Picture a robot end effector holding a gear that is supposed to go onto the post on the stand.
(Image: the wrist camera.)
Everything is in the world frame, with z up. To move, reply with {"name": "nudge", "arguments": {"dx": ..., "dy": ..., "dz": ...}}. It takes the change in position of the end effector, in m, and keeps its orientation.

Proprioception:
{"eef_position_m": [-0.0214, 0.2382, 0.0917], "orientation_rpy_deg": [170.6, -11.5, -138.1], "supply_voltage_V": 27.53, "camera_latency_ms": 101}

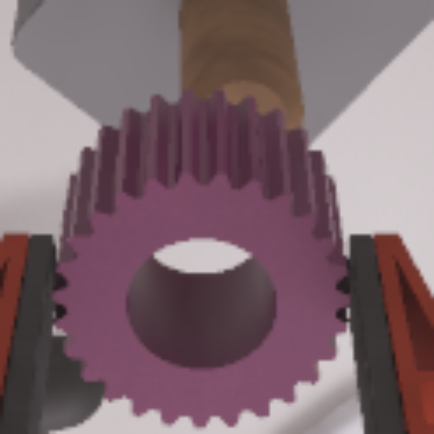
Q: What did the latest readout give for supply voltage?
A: 27.53 V
